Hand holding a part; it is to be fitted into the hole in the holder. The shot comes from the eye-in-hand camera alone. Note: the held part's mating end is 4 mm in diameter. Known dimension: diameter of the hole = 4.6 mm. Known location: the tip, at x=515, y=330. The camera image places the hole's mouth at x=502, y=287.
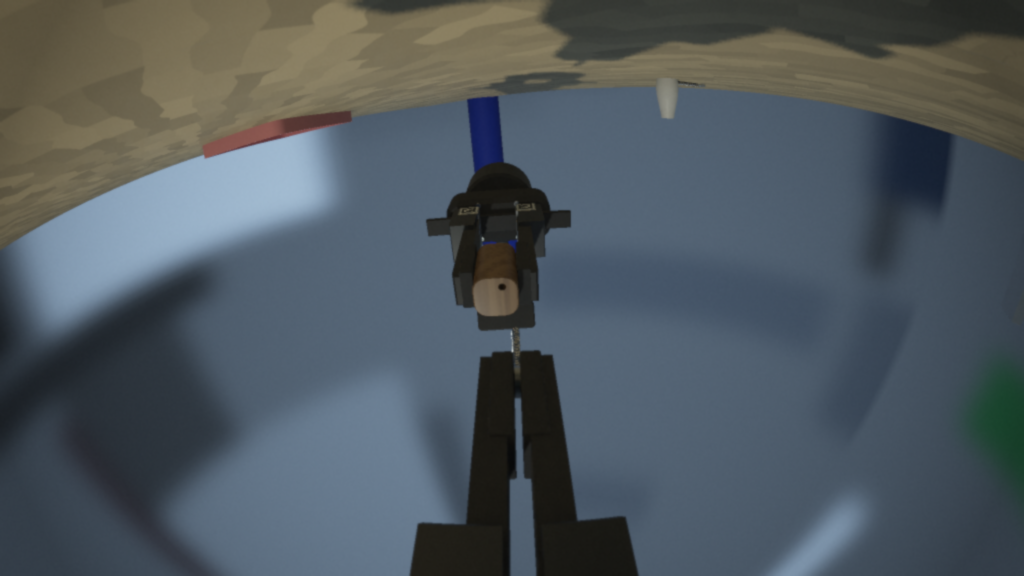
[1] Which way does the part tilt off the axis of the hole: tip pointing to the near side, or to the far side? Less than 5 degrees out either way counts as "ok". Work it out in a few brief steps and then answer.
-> Tip at x=515, y=330
30 mm back along its center line: x=516, y=369
If it were straight, that would be at x=517, y=371
The difference has a component of 2.3 px to the near side
At about 1.74 px/mm, that's 2.3 / 1.74 = 1.3 mm
Its tail end leans asin(1.3 / 30) = 2° that way, so its tip points to the far side
=> ok
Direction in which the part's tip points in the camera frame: [-0.01, -0.46, 0.89]
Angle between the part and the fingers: 0 degrees
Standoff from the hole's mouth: 43.7 mm
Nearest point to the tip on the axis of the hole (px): x=501, y=331
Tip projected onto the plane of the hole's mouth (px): x=513, y=286
